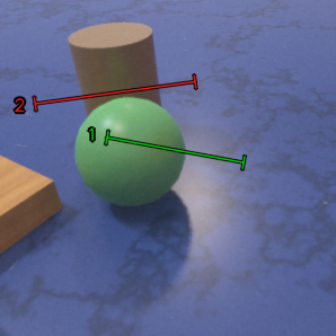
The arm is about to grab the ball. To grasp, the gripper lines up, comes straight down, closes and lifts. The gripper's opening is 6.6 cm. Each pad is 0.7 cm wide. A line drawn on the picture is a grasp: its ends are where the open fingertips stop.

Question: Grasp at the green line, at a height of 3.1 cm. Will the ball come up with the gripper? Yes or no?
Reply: No
